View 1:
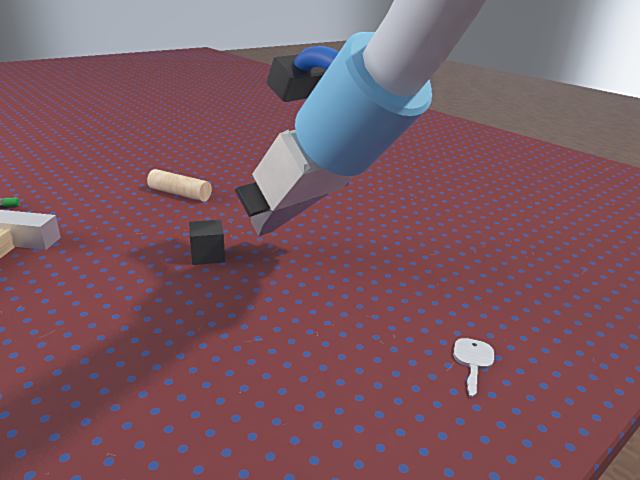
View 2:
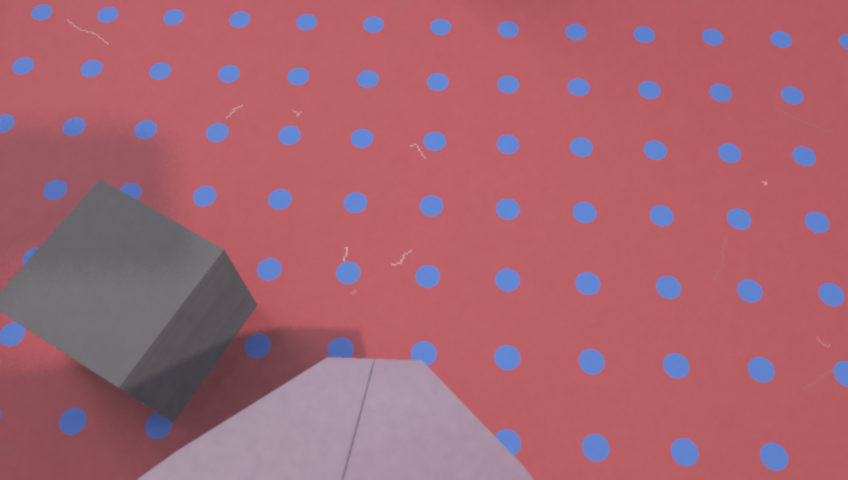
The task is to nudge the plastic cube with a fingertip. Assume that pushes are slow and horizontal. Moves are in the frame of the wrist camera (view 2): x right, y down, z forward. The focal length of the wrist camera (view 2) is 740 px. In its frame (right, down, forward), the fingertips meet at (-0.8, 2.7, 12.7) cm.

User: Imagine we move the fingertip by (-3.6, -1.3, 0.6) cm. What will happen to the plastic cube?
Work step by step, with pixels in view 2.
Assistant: The push goes from (374, 396) to (176, 315).
In view 2, it goes mostly left.
The center of mass is at (137, 304). Projected to the push's height, it's at (124, 291).
The push's line passes through the center of mass.
Pushing left, through the center of mass, slides it with almost no turn.
Answer: It slides along with almost no turn.

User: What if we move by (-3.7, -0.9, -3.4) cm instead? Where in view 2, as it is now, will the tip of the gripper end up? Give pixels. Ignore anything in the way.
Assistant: (64, 382)

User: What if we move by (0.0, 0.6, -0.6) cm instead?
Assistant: (372, 439)

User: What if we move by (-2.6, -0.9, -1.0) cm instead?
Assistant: (207, 354)

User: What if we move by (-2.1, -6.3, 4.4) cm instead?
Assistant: (297, 86)

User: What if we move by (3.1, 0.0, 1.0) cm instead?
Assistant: (545, 385)
